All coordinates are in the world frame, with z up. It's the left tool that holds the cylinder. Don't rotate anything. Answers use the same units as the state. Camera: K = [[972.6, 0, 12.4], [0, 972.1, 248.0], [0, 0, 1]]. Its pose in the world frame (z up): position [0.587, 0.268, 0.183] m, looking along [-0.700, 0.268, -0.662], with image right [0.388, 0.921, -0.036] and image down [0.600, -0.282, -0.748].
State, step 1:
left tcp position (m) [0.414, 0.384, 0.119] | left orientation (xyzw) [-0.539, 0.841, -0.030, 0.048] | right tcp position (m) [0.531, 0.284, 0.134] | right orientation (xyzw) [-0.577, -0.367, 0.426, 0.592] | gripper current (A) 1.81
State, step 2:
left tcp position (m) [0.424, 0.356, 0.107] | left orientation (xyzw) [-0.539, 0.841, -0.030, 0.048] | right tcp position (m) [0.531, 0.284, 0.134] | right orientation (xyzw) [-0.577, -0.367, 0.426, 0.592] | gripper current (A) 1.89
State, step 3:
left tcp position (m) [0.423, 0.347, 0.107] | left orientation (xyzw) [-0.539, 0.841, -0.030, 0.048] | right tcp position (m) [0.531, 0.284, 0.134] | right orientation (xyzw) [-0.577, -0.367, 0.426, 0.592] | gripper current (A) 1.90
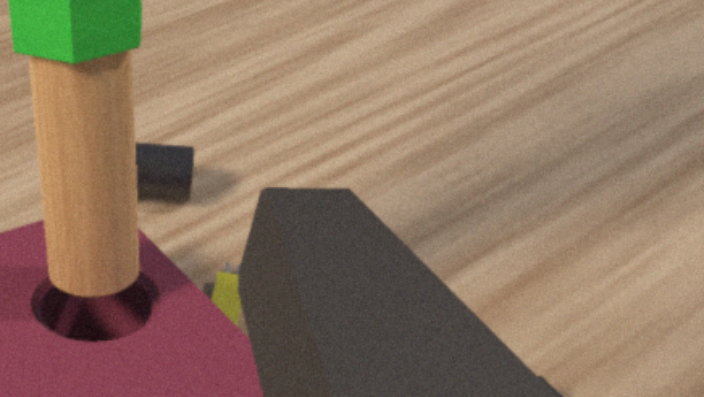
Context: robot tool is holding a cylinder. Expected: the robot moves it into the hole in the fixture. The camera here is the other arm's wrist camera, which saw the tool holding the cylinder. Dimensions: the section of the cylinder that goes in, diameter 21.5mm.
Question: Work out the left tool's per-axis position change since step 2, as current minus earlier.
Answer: [-0.001, -0.009, 0.000]
